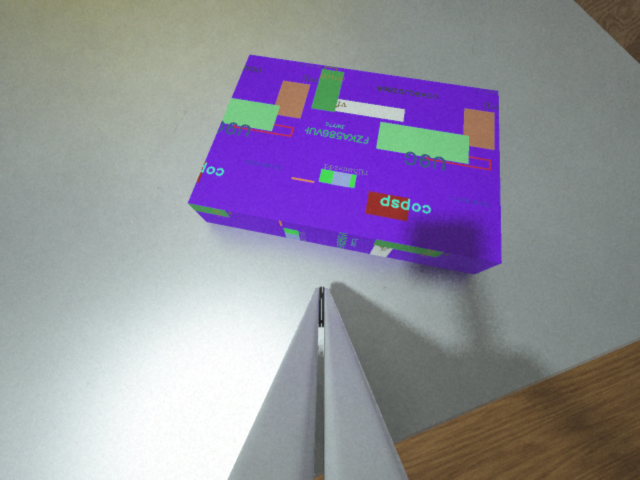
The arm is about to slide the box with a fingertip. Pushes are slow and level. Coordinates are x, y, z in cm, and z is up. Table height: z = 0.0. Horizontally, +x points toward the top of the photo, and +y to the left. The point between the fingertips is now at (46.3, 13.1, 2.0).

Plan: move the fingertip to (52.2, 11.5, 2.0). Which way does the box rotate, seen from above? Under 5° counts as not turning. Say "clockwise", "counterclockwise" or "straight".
straight

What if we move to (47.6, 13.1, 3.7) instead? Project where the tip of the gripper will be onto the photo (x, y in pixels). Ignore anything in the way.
(322, 259)

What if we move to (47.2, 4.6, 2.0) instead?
(482, 276)

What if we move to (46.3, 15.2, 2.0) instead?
(282, 293)

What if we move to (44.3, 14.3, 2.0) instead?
(298, 333)
